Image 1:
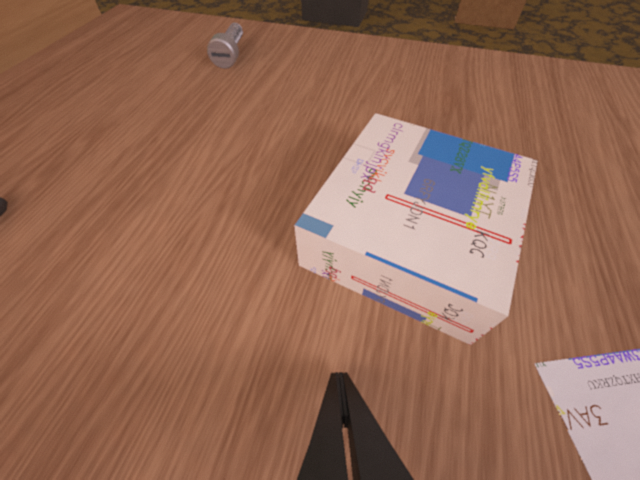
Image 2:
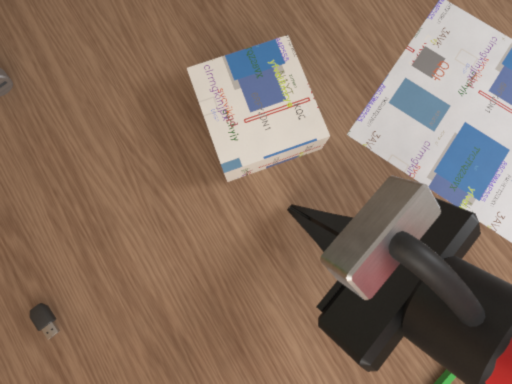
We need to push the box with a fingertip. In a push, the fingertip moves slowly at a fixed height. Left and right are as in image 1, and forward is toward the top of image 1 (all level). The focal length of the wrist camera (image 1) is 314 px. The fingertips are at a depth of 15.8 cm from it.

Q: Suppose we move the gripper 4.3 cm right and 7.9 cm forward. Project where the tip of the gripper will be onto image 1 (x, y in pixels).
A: (401, 246)

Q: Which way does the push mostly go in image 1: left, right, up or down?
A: up

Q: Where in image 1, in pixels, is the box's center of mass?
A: (416, 213)

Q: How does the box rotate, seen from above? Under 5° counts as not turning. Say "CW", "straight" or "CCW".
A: straight
